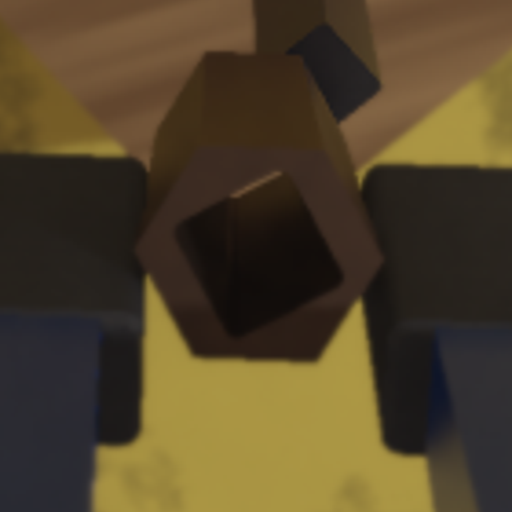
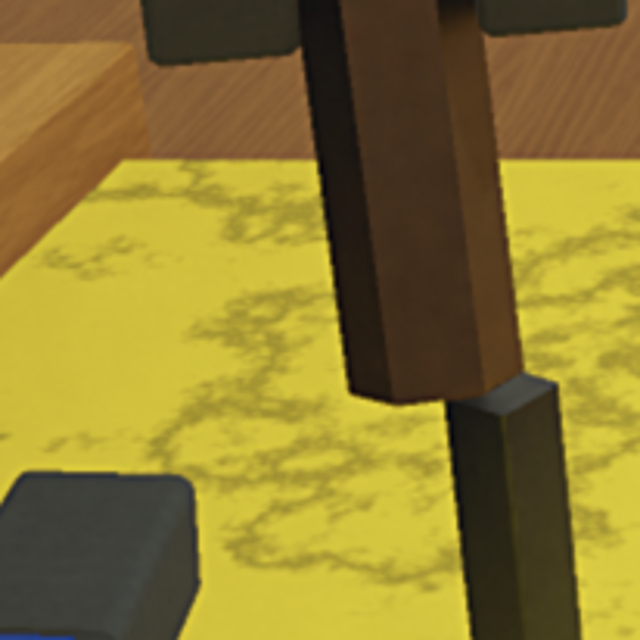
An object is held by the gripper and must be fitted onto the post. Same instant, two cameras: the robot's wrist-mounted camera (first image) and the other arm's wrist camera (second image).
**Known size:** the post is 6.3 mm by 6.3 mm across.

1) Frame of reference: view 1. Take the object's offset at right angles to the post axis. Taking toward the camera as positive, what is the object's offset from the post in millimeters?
-2.4 mm

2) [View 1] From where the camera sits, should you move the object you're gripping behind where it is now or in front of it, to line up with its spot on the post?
In front

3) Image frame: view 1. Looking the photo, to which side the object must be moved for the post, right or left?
Right

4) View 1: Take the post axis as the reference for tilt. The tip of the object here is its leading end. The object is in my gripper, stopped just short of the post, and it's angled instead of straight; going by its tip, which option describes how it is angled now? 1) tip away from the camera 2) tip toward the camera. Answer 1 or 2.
1

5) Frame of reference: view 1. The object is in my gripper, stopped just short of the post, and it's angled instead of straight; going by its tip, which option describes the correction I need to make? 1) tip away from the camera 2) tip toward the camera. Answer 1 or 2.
2

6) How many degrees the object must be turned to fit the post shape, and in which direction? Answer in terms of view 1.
12.7° counterclockwise

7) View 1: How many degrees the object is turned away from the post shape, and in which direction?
12.7° clockwise
